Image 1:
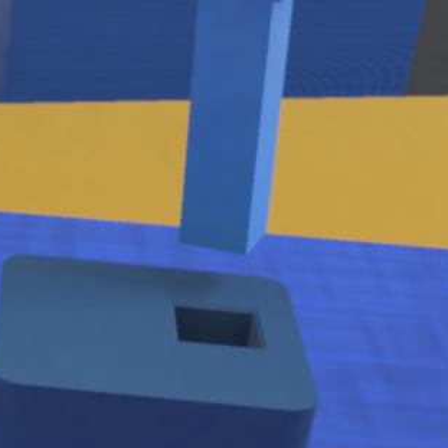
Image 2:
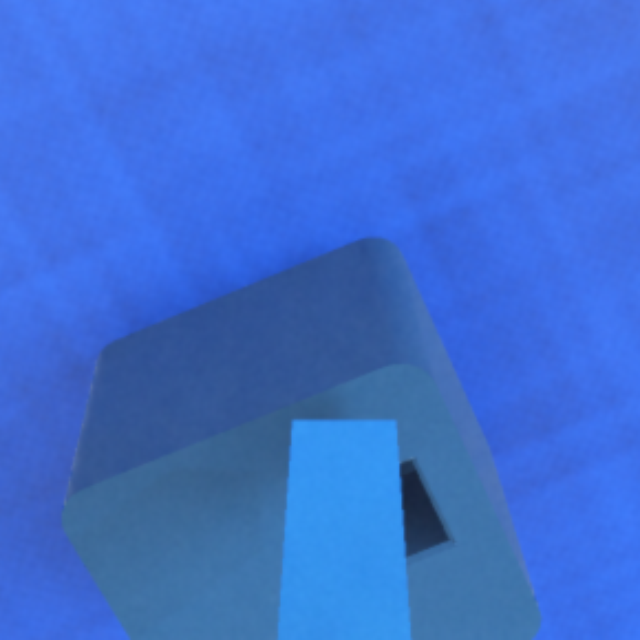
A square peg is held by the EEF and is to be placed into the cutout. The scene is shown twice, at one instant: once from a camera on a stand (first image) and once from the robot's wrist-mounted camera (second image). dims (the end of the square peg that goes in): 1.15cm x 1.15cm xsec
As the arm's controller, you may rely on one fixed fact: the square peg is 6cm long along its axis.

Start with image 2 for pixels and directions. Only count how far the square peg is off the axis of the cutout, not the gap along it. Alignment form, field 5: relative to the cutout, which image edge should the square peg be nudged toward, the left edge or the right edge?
Right edge
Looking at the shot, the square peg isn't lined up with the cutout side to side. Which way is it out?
Left
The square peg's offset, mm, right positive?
-3.5 mm
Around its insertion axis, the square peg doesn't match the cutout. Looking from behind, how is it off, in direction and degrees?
Clockwise by 23°
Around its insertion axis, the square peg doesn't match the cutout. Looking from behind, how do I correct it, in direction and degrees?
Counter-clockwise by 23°
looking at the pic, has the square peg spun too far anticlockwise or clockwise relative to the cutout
clockwise
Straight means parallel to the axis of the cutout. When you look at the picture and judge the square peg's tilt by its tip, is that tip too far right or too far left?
The tip is too far right.
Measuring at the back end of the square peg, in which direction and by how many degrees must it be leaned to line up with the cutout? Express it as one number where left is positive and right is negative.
-4°
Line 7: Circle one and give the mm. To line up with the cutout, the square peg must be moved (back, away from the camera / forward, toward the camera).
Back, away from the camera, 15.2 mm
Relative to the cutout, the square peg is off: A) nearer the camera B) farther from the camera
A
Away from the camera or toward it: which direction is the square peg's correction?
Away from the camera.
